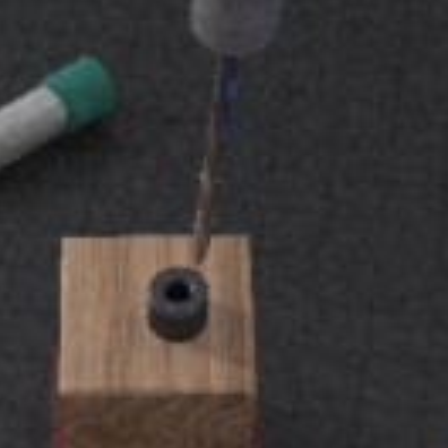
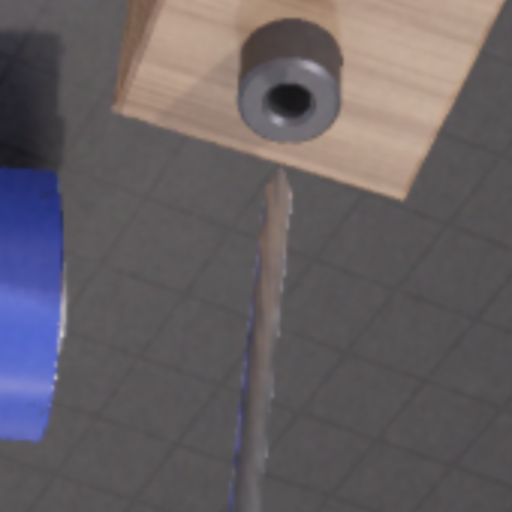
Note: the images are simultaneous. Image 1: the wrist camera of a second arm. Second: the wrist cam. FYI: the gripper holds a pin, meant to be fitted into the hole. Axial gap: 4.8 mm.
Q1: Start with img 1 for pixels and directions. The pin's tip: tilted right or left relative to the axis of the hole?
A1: Left
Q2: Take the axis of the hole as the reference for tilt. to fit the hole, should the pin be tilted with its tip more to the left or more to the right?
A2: right
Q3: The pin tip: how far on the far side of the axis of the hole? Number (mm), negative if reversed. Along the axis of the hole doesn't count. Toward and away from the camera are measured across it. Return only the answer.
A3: 0
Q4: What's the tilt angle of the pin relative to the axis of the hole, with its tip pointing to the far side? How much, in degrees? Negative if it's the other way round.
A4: +1
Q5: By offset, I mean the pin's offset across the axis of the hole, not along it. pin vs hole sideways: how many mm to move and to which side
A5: 2 mm, left
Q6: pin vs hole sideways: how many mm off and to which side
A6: 2 mm, right
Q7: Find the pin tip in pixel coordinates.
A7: (198, 264)
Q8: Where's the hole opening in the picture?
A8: (178, 290)
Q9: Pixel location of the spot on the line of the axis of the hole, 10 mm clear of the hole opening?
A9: (180, 239)
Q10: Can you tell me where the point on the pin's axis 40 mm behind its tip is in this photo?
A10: (234, 20)
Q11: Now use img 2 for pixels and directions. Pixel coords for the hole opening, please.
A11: (288, 104)
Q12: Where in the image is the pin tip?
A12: (280, 168)
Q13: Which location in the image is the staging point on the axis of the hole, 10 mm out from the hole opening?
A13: (285, 186)
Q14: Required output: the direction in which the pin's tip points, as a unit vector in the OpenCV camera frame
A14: [0.17, -0.64, 0.75]
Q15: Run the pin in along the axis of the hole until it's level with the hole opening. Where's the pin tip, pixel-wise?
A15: (282, 129)
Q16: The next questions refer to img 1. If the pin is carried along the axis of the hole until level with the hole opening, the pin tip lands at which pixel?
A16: (197, 287)
